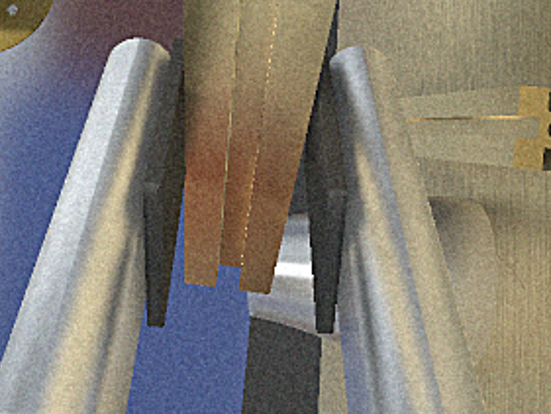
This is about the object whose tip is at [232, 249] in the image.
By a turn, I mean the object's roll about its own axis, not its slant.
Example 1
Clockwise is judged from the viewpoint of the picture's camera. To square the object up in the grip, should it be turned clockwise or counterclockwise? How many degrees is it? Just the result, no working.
Counterclockwise, 5 deg
